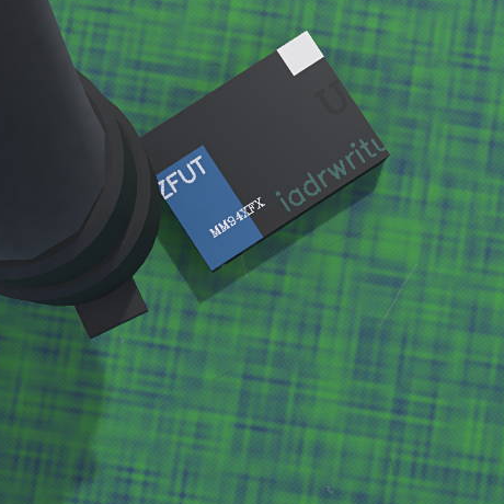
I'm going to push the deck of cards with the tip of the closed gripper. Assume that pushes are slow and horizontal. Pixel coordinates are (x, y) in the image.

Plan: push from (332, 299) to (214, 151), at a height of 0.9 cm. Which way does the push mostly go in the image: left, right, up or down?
up

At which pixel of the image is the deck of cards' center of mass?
(259, 153)

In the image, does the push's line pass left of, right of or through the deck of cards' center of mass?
Left of it

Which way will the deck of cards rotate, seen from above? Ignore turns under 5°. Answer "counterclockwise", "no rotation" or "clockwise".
clockwise
